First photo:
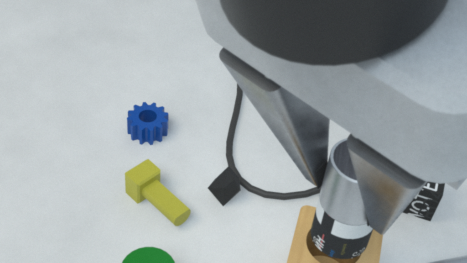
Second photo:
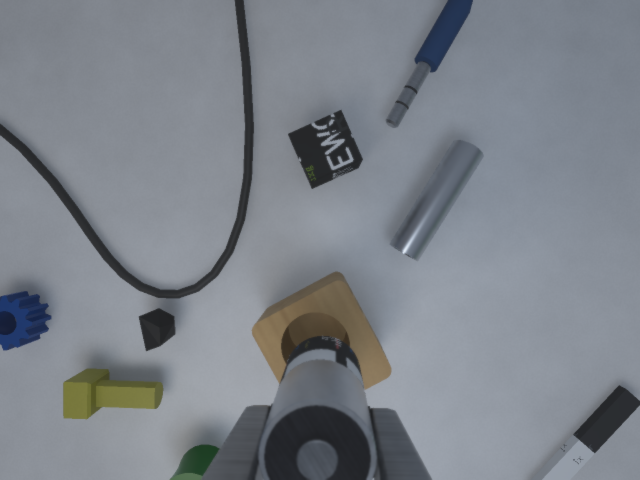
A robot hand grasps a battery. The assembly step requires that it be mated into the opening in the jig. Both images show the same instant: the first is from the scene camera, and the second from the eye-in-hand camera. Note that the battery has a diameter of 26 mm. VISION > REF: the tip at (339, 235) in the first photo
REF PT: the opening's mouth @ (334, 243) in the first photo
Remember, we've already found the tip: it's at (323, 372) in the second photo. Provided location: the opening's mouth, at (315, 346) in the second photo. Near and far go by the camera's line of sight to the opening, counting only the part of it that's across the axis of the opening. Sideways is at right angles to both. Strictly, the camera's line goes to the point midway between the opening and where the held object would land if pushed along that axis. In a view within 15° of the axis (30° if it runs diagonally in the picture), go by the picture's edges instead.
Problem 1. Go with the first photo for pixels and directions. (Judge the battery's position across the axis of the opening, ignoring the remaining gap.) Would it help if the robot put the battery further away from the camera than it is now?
Yes
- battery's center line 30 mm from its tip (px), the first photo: (352, 192)
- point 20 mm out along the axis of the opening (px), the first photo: (342, 217)
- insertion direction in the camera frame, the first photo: [-0.09, 0.70, 0.71]
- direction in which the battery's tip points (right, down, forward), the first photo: [-0.07, 0.71, 0.70]
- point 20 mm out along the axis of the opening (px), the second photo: (313, 364)
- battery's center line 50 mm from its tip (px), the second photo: (317, 458)
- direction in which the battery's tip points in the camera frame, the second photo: [0.03, -0.04, 1.00]
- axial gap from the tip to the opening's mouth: 14.2 mm
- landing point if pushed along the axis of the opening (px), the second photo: (323, 358)
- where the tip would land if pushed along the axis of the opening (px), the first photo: (333, 253)
